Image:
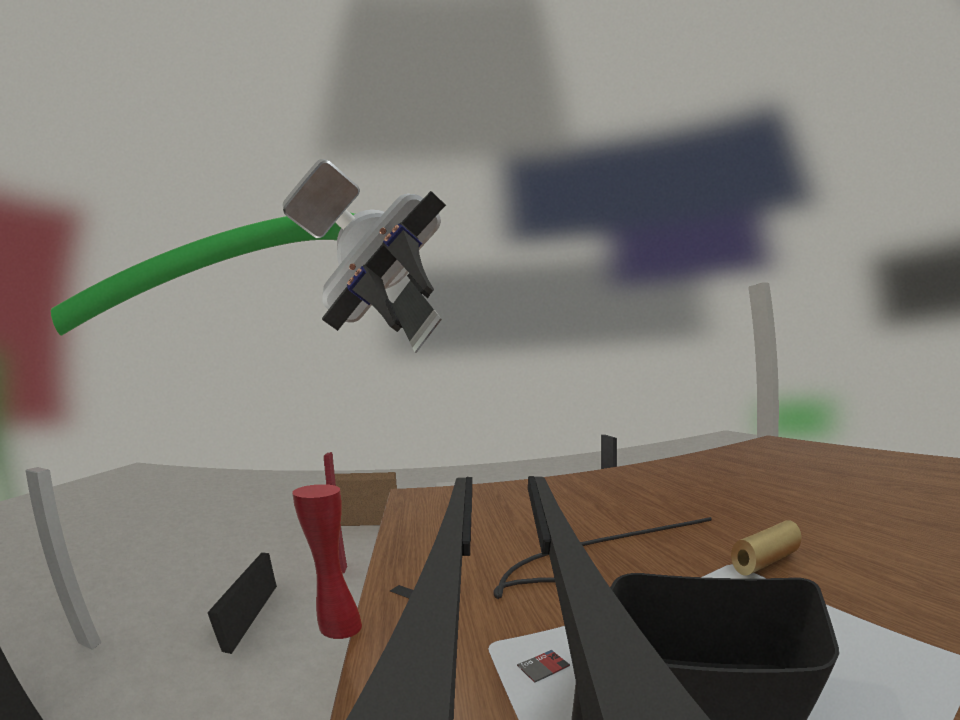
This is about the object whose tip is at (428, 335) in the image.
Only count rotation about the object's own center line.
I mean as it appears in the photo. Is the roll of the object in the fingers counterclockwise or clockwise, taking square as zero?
counterclockwise

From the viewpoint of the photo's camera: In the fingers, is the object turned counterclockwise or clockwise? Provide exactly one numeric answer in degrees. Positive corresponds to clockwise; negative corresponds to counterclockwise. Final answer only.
-4

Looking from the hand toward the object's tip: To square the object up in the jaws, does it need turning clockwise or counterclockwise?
counterclockwise

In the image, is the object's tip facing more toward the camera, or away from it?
toward

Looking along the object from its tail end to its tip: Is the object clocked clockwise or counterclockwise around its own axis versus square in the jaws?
clockwise
